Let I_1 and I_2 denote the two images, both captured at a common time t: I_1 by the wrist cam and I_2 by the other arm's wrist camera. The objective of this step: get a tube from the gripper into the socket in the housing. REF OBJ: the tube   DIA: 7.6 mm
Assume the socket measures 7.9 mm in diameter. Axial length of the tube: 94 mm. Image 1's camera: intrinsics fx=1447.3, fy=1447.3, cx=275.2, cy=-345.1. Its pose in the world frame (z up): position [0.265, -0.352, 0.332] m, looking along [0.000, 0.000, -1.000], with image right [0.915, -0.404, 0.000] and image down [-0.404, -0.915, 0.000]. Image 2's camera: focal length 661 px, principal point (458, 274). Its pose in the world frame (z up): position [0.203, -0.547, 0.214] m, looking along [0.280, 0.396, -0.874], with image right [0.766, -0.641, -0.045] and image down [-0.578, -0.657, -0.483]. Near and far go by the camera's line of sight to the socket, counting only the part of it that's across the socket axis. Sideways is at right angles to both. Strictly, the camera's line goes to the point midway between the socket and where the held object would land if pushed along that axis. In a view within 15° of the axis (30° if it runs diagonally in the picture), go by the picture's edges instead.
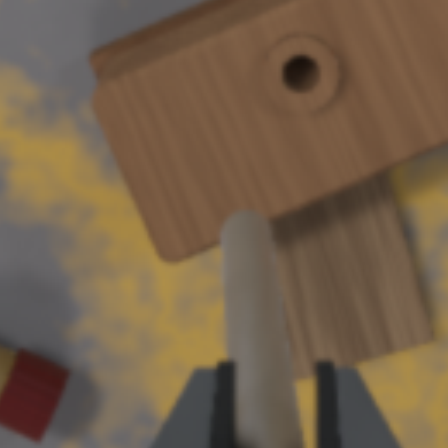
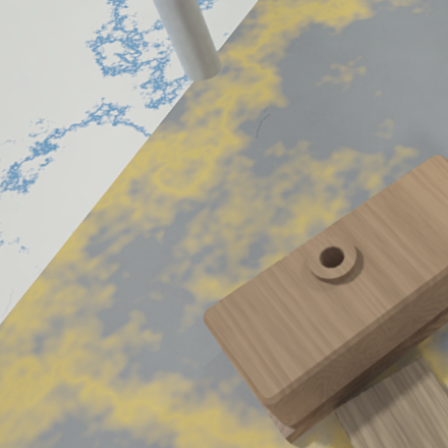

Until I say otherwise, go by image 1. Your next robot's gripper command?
Swing the tube's rear end 3 deg left and 4 deg away from the camera, pivoting on its leading end. Shift the tube 9.6 mm right. Then slide it straight in.
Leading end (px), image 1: (246, 235)
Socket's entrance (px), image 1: (300, 74)
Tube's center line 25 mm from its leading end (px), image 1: (252, 299)
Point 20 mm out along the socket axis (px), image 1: (302, 104)
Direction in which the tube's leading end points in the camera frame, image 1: [-0.05, 0.06, 1.00]
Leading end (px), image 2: (203, 68)
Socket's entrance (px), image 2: (331, 257)
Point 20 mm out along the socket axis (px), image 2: (317, 222)
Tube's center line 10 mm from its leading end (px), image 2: (186, 27)
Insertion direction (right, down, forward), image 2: [0.04, 0.48, 0.87]
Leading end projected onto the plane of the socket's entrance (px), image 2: (302, 265)
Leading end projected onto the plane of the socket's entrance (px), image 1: (254, 74)
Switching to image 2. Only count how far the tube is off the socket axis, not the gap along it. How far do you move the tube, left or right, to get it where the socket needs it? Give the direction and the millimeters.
9.4 mm right
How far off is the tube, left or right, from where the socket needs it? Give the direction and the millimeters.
9.4 mm left
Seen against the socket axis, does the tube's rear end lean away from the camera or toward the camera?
Away
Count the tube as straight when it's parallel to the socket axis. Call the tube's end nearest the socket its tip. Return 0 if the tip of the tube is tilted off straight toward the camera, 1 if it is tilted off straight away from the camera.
0
